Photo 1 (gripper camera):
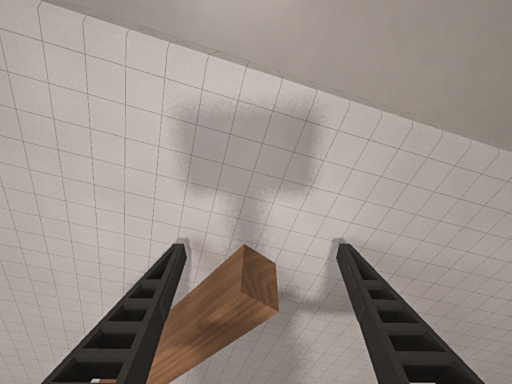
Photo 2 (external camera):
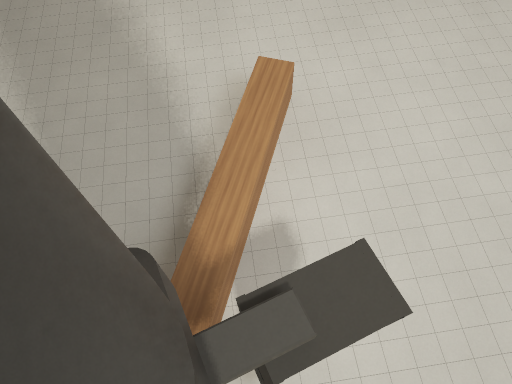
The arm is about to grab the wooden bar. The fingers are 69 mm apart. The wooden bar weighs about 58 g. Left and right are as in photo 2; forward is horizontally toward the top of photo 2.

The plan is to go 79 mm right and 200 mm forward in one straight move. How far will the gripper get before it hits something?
About 61 mm
